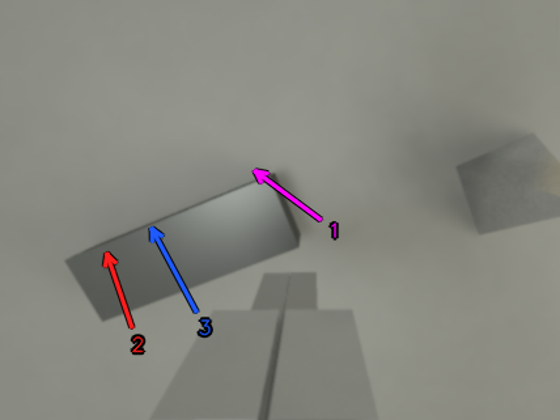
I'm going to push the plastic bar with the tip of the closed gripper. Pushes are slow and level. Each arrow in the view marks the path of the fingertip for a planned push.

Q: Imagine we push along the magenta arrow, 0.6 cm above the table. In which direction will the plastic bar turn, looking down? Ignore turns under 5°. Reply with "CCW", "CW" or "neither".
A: CCW
